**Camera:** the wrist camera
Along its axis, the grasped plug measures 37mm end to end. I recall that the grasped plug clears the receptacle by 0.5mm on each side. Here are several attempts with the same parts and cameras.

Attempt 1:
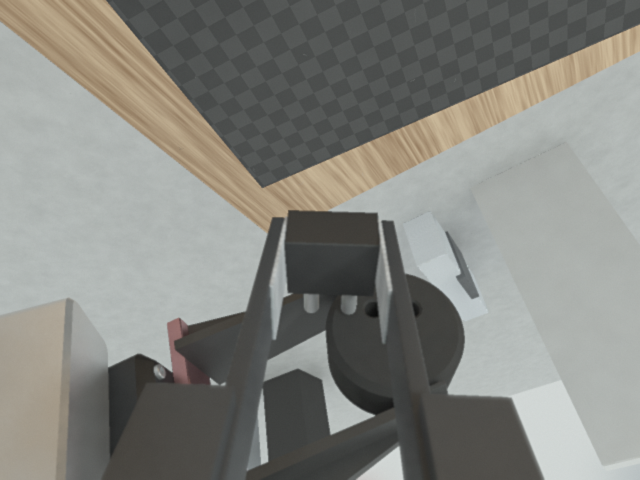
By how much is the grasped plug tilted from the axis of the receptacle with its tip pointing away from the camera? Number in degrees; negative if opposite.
-6.8
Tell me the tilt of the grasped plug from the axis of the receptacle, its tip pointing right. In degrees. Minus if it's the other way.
-2.5
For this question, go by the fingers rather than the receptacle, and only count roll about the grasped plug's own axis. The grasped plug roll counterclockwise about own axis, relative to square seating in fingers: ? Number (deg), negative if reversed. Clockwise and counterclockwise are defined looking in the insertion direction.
0.0
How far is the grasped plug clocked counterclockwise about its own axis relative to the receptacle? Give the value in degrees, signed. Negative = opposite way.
-0.5
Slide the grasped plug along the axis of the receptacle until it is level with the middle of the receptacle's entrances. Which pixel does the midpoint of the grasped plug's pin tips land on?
[330, 309]
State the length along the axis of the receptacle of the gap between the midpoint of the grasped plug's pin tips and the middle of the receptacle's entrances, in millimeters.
1.3 mm

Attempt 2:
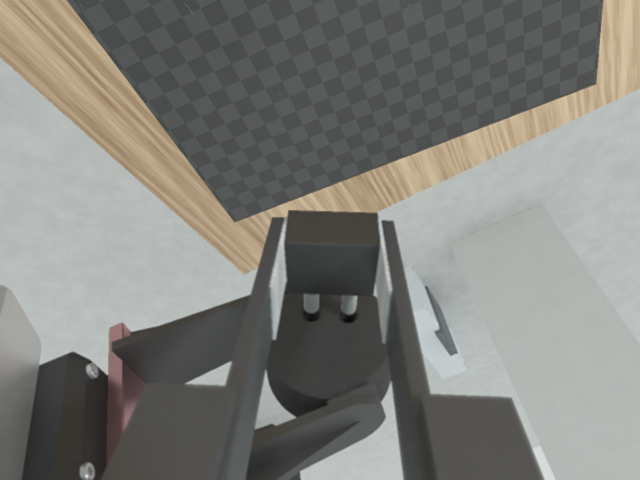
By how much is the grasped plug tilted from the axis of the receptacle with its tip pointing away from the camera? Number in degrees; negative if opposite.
0.0
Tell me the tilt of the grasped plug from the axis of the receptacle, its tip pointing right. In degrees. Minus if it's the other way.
0.0
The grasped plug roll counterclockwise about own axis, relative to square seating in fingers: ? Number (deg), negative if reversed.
0.0
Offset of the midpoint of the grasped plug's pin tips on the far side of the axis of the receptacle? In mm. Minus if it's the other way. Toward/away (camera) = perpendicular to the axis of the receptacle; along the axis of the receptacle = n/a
0.0
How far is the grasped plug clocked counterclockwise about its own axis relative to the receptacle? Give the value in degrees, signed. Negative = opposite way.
0.0
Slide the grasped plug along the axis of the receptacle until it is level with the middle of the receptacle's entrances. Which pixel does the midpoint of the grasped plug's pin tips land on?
[329, 313]
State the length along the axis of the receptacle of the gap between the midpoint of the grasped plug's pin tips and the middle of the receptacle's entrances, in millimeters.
3.4 mm

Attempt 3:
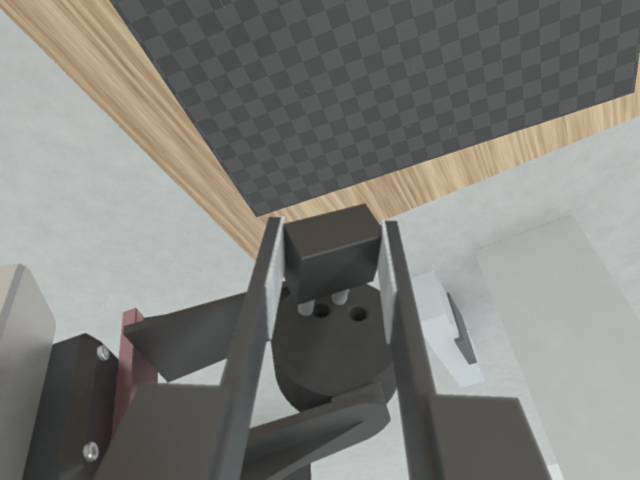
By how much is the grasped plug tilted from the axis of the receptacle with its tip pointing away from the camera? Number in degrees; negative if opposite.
2.9
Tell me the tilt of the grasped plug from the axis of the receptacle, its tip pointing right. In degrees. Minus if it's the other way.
-5.1
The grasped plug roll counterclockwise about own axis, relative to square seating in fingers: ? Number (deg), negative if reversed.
25.9
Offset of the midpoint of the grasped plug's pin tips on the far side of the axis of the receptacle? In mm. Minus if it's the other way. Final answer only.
1.5
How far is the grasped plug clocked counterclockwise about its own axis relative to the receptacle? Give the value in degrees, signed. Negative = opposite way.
30.2
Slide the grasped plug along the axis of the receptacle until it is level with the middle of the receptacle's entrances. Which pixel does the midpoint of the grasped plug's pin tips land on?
[322, 306]
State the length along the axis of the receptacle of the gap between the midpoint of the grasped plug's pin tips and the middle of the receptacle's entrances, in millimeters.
1.4 mm

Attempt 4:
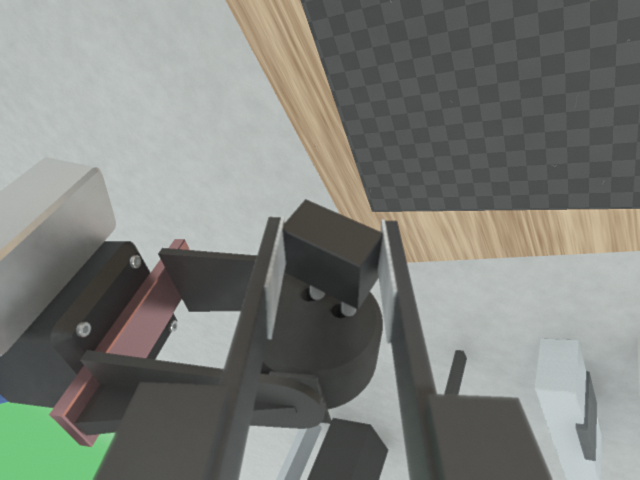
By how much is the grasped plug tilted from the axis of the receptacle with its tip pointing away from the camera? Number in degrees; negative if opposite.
5.7
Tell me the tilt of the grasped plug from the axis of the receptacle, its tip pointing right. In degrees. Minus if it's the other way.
2.0
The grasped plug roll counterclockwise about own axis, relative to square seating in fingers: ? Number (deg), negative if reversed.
-29.7
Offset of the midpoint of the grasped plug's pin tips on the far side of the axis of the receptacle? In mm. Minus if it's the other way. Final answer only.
-0.3
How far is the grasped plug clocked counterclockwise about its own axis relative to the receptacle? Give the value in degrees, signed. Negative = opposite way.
1.4
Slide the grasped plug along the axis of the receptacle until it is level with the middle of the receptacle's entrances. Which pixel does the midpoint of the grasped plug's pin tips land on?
[332, 302]
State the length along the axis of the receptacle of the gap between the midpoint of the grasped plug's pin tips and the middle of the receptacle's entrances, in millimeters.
0.5 mm

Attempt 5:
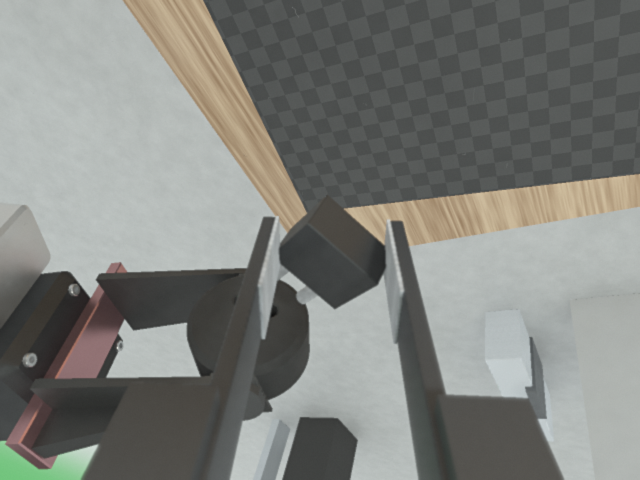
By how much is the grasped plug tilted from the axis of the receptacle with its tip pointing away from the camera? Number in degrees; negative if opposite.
19.9
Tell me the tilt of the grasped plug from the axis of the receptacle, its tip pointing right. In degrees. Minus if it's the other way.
-28.3
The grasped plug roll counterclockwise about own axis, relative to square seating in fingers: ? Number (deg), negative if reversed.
-26.1
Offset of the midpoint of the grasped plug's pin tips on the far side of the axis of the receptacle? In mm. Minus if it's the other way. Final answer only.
-9.0
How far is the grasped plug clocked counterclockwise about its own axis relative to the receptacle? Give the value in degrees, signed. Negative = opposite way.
-0.3
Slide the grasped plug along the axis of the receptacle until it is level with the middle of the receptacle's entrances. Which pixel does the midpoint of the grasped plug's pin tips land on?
[291, 320]
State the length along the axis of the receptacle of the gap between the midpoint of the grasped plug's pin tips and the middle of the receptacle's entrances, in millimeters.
19.7 mm

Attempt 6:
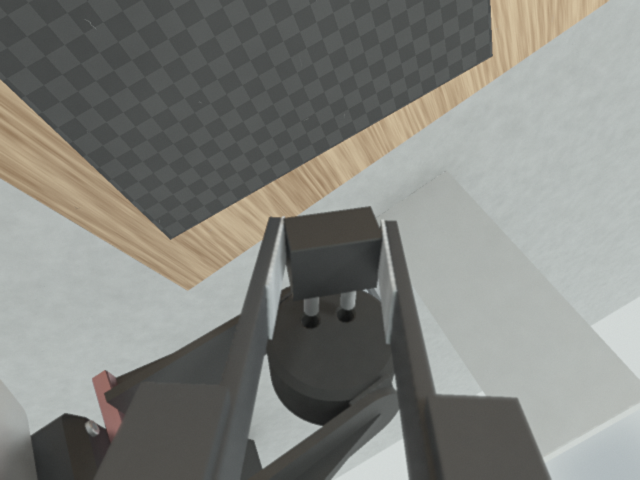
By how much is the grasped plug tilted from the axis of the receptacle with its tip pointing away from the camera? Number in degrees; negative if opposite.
0.0
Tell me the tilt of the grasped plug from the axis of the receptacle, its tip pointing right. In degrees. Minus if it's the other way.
-0.1
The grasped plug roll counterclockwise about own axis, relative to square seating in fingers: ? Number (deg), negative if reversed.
14.0
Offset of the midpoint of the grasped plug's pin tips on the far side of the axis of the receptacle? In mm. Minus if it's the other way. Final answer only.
0.0
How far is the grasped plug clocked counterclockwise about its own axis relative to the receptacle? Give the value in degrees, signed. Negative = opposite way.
0.0
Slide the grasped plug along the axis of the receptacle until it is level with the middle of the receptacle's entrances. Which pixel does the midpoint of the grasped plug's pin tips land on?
[329, 317]
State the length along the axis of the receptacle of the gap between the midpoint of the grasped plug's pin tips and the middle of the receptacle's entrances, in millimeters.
5.9 mm

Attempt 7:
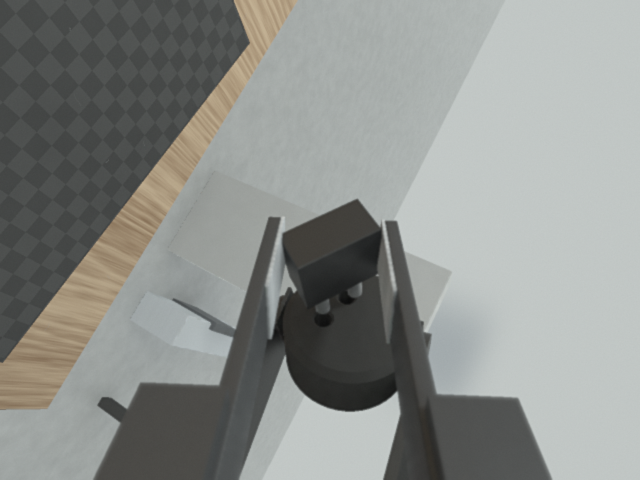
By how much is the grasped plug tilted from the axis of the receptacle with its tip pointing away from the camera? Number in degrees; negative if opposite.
7.6
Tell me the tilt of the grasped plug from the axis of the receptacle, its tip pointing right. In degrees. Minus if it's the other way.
5.8
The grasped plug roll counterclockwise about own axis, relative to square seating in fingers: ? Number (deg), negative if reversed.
29.3
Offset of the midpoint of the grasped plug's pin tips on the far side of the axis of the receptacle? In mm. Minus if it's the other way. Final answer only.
1.6
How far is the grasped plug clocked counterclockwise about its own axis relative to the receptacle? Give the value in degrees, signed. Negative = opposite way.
-21.9
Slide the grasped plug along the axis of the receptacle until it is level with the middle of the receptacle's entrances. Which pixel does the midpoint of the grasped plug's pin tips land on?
[338, 303]
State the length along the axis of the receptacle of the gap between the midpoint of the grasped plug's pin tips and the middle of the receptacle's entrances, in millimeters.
2.2 mm

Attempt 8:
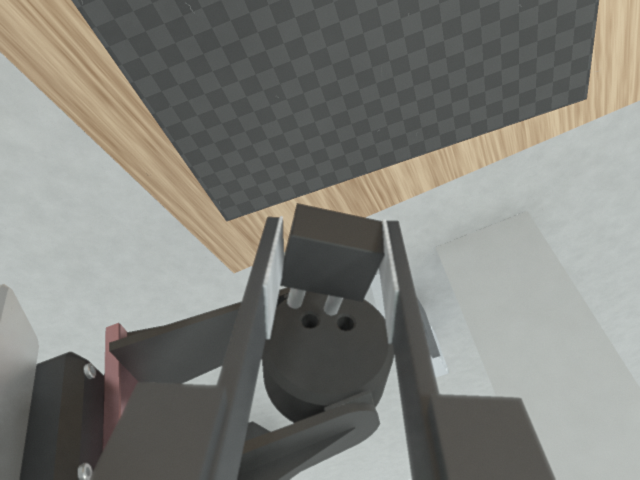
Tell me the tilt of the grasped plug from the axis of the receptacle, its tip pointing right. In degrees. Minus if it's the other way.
-9.4
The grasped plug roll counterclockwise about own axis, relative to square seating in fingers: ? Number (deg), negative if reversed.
-2.0
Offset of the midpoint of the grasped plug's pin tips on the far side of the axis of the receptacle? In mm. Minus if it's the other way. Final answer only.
0.0
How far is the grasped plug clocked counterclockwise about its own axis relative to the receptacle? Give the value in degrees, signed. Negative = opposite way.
-1.8
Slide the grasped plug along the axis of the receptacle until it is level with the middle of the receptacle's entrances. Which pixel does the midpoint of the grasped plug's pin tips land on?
[311, 319]
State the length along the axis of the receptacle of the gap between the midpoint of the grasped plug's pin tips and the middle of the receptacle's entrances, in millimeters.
7.9 mm
